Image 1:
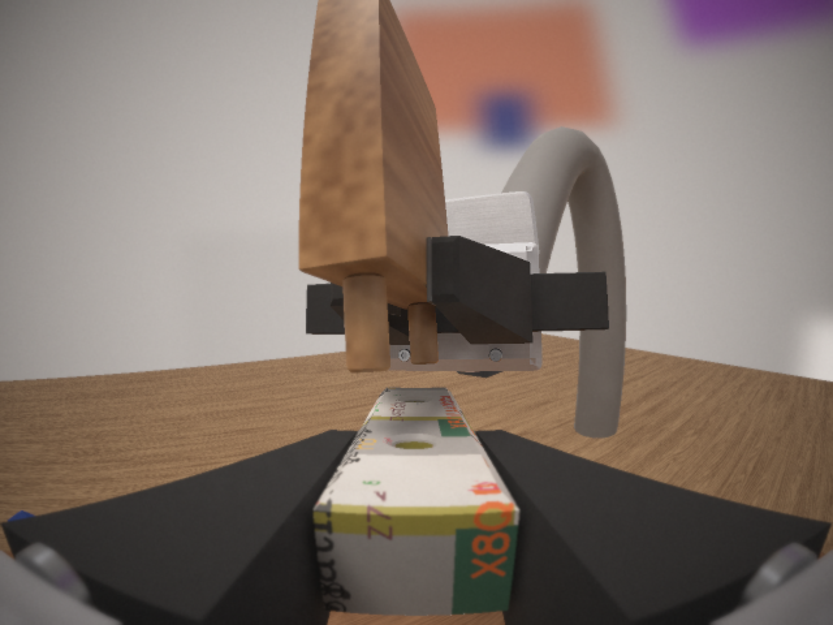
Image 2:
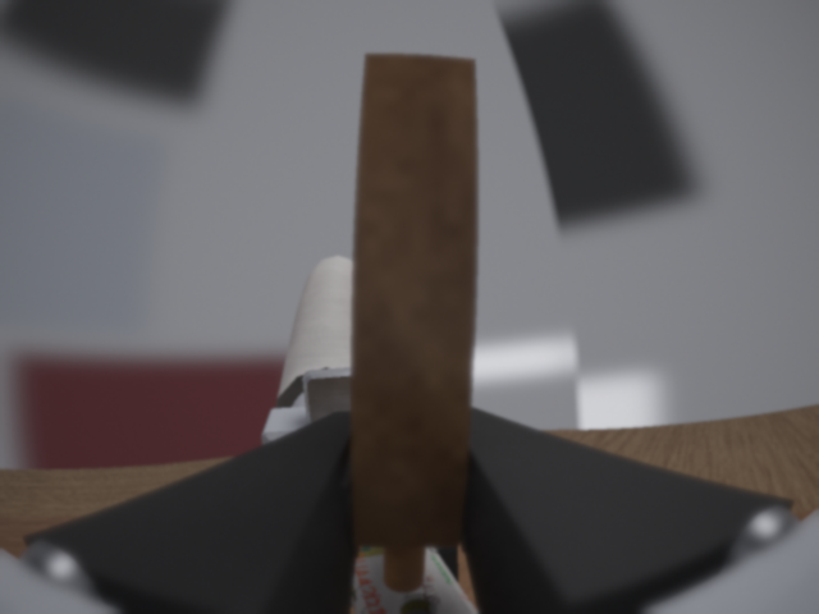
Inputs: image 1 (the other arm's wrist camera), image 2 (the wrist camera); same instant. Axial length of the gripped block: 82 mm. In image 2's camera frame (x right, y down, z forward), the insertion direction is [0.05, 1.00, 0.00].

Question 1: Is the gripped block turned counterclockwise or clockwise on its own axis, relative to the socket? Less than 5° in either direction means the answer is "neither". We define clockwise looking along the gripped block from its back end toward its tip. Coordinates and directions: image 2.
clockwise
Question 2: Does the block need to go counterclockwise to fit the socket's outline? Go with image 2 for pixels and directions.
Yes
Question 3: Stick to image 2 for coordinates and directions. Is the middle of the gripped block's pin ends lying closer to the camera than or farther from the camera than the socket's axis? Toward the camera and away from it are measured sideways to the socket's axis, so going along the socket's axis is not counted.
closer
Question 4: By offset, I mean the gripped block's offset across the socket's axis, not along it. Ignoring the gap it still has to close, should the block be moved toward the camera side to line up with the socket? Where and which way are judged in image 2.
No
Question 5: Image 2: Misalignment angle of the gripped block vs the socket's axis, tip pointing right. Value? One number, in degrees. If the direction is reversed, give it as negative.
-4
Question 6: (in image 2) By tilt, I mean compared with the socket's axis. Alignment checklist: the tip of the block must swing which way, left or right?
right
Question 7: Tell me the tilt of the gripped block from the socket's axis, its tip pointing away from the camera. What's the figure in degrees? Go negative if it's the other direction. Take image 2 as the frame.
+3
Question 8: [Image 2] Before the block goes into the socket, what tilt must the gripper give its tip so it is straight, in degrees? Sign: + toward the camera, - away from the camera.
+3°
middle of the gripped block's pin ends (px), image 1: (403, 367)
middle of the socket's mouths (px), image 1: (414, 415)
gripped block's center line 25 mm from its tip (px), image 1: (396, 250)
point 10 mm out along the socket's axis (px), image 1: (414, 367)
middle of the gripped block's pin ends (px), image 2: (402, 523)
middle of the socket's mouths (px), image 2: (393, 555)
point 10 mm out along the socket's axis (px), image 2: (390, 522)
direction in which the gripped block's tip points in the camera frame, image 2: [-0.03, 1.00, 0.04]
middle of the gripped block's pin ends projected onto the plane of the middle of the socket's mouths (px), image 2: (404, 557)
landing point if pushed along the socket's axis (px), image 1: (403, 413)
